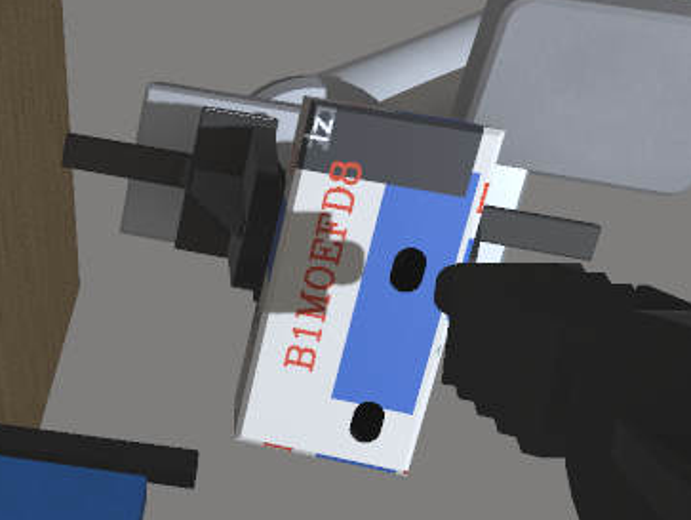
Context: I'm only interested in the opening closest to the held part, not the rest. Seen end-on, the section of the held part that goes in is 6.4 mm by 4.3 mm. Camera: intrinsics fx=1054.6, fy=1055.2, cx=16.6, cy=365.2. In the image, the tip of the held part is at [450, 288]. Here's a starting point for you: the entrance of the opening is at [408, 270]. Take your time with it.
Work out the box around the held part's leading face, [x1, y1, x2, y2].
[433, 264, 468, 312]

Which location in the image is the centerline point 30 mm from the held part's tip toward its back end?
[561, 356]

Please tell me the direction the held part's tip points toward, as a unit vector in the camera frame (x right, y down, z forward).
[0.01, -0.30, 0.95]

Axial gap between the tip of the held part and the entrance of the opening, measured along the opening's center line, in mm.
Can't tell exactly from nearly end-on: roughly 1 to 18 mm. A side view would help.

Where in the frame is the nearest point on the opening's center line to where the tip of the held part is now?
[424, 290]

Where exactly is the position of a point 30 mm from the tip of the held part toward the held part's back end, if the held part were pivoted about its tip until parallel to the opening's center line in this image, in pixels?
[503, 345]

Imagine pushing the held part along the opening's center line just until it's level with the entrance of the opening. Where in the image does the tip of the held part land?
[431, 267]

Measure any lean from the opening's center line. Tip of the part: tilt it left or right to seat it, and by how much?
Right by 11°

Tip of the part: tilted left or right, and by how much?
Left by 11°

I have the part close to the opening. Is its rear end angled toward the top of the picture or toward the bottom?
Bottom

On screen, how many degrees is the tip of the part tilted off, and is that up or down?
2°, up

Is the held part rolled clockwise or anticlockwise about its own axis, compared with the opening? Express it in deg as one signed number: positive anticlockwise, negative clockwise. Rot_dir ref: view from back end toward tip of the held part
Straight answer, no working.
9

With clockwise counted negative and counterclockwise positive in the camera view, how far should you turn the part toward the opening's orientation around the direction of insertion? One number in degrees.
-9°

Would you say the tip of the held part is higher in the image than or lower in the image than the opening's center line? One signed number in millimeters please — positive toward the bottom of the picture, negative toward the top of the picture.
0
